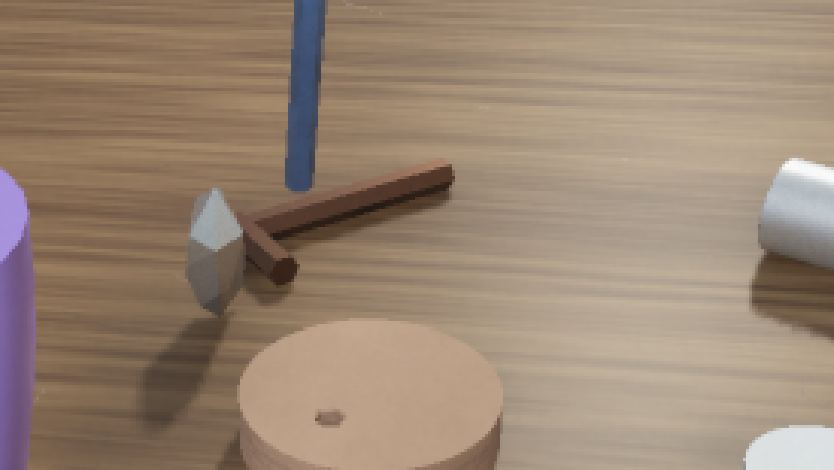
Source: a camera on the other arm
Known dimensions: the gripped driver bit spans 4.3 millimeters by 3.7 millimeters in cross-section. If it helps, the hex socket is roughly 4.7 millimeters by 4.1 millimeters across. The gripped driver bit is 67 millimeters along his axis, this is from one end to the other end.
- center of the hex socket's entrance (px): [329, 417]
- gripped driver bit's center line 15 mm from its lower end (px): [304, 89]
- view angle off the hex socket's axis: 54 deg
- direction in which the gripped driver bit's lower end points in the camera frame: [-0.04, 0.83, 0.55]
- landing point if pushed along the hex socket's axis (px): [302, 408]
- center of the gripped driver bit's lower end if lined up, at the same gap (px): [329, 195]
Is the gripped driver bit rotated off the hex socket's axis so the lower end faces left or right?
left
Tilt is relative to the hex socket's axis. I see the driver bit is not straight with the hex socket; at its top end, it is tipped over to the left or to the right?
It is tipped to the right.
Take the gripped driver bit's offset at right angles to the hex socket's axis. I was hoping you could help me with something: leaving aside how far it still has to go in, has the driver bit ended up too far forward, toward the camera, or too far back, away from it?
back
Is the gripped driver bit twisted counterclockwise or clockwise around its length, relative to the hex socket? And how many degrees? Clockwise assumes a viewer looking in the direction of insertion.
Can't tell exactly from this view: somewhere between 30 deg clockwise and 15 deg counterclockwise. A closer look or another angle would help.
